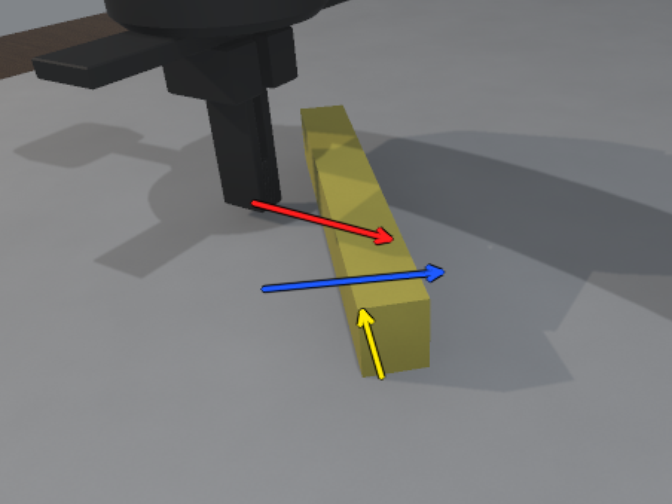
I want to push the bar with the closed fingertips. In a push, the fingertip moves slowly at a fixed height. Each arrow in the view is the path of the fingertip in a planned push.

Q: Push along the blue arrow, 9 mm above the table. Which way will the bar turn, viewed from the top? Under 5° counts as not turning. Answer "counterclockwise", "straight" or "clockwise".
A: counterclockwise
